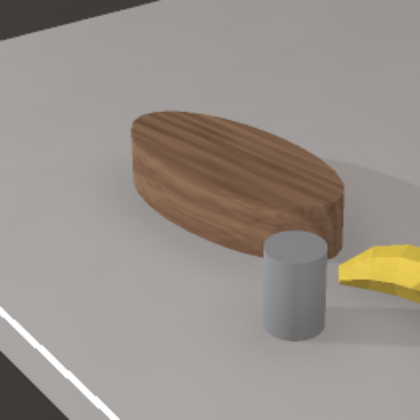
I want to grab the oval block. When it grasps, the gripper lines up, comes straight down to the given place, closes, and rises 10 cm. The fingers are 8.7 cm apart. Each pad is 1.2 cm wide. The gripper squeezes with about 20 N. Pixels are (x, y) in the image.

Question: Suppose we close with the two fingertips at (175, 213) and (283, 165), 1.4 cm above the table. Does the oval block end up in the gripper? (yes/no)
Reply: yes
